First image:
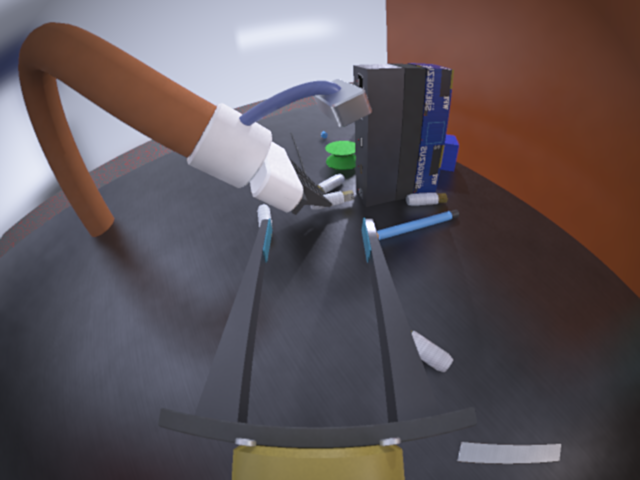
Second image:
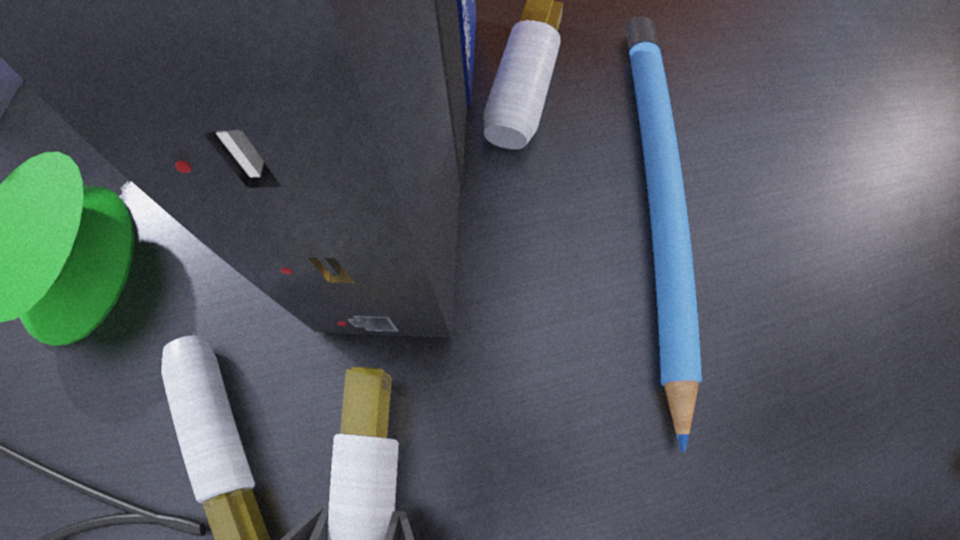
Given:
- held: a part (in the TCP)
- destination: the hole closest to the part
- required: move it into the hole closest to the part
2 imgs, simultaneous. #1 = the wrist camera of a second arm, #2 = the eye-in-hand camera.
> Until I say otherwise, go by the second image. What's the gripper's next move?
It's lined up and straight, so guide it straight in.
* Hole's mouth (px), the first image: [361, 193]
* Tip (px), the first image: [353, 194]
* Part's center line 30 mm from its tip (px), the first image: [330, 199]
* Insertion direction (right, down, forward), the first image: [0.96, -0.25, 0.15]
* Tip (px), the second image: [372, 371]
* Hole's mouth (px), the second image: [376, 324]
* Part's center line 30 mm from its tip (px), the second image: [362, 504]
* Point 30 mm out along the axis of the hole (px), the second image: [367, 454]
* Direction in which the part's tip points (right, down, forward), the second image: [0.04, -0.94, 0.34]
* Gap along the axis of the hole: 11.2 mm
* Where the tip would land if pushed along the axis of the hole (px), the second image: [376, 324]
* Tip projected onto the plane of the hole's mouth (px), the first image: [361, 193]
